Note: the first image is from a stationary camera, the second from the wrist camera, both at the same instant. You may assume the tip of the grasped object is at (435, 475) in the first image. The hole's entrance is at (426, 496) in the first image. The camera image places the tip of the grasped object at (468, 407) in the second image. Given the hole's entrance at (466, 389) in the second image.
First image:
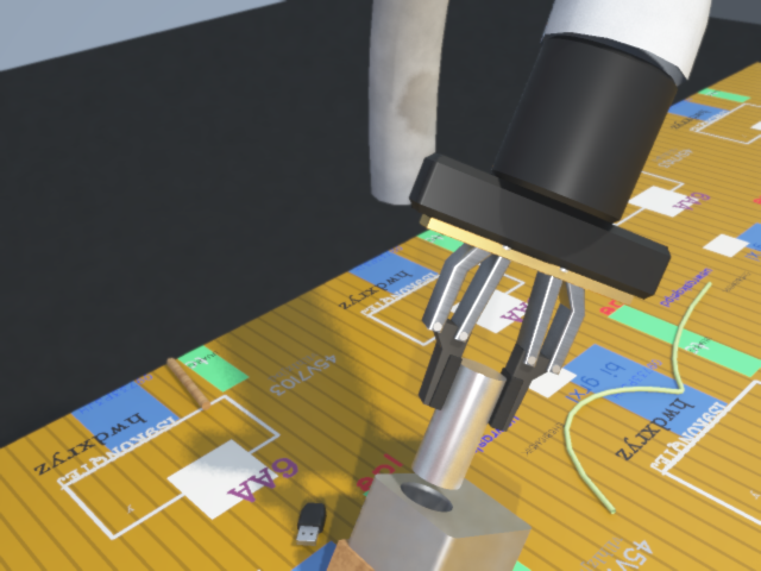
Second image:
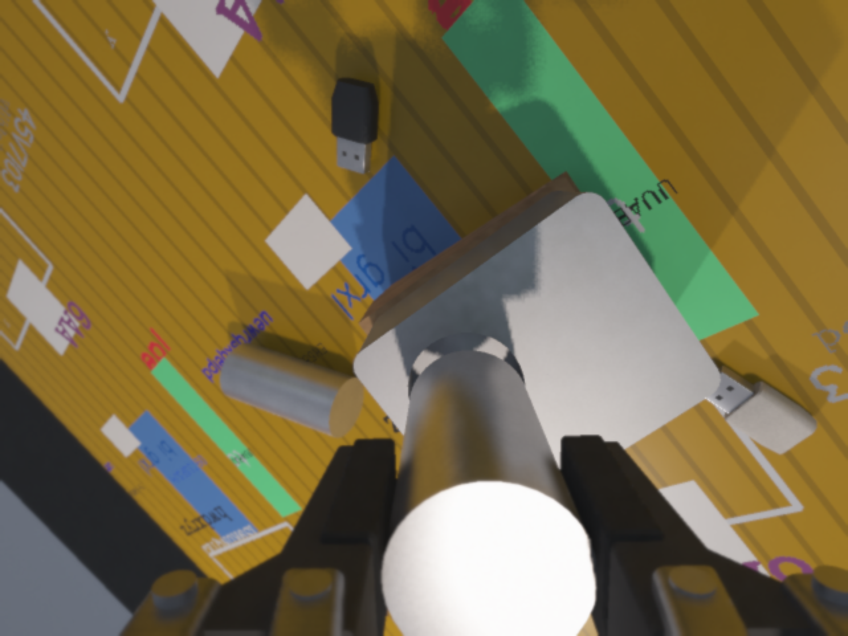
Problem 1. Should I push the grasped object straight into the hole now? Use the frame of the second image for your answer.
Yes. It's lined up and straight, so push it straight in.
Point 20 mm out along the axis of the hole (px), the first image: (439, 464)
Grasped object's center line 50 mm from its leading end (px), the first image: (470, 394)
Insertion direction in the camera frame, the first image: [-0.36, 0.92, 0.15]
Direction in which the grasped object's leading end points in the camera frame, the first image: [-0.37, 0.92, 0.14]
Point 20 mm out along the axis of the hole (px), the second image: (468, 418)
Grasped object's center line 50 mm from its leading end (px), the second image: (481, 519)
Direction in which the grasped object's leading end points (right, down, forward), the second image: [0.03, -0.21, 0.98]
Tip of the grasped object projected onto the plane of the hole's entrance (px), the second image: (467, 389)
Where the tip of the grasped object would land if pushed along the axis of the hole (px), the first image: (427, 496)
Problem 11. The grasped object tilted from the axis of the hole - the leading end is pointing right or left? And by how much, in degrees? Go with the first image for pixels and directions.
0°
